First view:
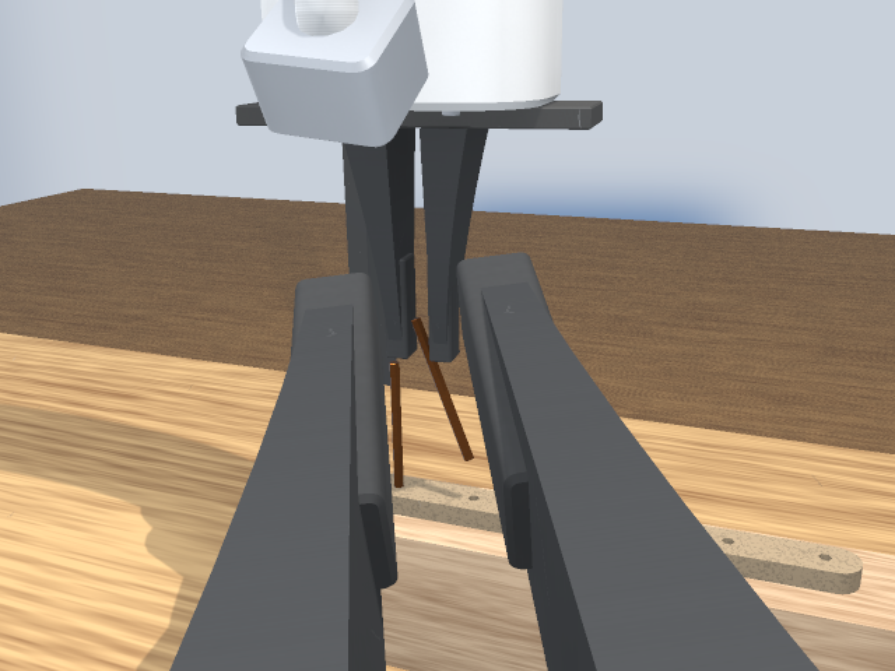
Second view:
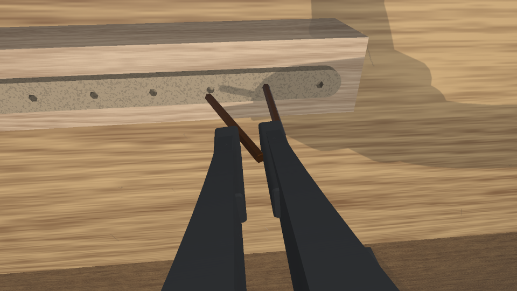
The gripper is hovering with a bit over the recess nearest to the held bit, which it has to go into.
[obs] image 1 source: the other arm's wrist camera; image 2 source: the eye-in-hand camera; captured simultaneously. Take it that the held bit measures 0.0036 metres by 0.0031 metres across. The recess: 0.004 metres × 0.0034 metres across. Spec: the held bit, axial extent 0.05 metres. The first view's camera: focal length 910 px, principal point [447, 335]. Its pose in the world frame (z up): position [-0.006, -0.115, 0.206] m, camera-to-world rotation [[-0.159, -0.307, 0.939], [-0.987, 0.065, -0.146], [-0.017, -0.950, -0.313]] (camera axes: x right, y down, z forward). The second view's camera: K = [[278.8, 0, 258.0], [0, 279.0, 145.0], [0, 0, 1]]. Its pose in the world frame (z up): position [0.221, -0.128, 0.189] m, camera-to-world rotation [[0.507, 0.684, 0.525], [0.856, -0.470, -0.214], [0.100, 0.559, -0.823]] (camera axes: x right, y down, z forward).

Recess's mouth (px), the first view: [473, 498]
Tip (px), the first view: [469, 459]
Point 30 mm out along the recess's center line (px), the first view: [472, 415]
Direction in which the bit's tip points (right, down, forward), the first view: [0.35, 0.92, 0.16]
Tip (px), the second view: [208, 96]
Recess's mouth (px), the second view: [210, 89]
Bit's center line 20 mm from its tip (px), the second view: [225, 116]
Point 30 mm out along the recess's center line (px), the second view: [207, 119]
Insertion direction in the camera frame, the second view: [-0.10, -0.56, 0.82]
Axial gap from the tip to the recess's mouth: 15.9 mm
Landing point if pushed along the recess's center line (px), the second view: [210, 83]
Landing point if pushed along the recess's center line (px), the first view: [469, 502]
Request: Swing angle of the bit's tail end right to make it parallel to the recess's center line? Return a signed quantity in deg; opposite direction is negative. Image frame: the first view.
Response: 20
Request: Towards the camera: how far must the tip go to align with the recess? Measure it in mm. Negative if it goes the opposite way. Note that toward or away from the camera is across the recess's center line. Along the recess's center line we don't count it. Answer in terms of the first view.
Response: -3.2
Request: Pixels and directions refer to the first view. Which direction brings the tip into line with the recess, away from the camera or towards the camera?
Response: Away
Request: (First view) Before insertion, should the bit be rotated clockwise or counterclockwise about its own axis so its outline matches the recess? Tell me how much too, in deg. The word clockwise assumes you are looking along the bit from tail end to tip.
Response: Can't tell exactly from this view: somewhere between 8° clockwise and 24° counterclockwise. I'd look again from closer, or from another side.
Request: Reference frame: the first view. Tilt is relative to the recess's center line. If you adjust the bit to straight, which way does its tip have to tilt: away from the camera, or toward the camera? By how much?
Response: Away from the camera, 8 degrees
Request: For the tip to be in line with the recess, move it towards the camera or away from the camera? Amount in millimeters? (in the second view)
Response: 3.4 mm away
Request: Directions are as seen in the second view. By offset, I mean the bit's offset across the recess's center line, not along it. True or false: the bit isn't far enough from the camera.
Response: True
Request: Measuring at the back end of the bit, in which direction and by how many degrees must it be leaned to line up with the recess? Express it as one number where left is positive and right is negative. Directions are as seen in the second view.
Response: +21°
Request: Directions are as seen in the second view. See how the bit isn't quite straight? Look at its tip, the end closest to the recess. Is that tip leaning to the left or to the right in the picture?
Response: Left
